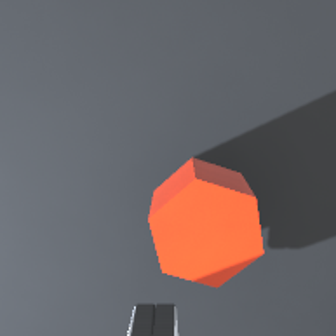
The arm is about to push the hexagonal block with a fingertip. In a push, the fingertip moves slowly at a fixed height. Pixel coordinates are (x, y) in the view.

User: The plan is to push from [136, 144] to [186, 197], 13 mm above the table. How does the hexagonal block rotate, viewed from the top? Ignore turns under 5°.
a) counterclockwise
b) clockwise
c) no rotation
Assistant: c
